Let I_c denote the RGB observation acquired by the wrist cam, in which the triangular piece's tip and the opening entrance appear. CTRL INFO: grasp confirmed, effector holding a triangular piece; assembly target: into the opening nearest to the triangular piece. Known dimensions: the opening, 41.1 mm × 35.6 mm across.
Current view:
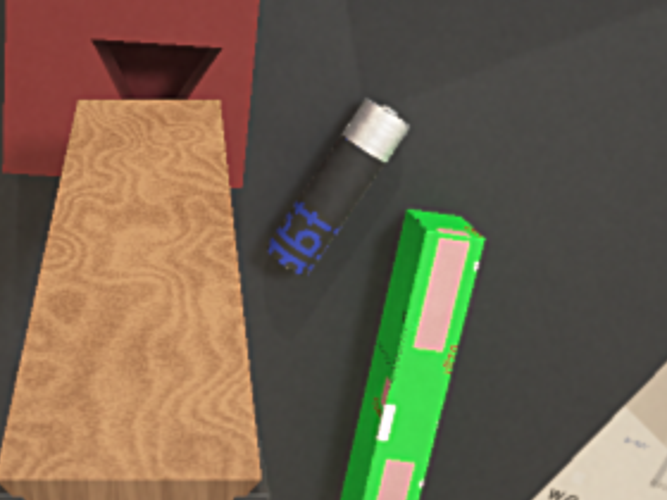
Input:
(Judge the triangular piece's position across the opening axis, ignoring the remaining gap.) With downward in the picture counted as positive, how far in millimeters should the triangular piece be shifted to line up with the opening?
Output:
-7.4 mm
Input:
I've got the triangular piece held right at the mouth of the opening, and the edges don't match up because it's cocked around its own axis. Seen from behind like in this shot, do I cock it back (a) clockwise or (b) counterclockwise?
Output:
a
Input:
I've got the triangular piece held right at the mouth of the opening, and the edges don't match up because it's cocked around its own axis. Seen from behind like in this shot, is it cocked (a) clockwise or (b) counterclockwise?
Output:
b
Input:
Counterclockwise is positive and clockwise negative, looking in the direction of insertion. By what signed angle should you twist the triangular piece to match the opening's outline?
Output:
-4°
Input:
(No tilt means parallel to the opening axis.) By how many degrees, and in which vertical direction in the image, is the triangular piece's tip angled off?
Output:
16° up
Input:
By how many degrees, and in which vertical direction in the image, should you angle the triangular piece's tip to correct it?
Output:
16° down
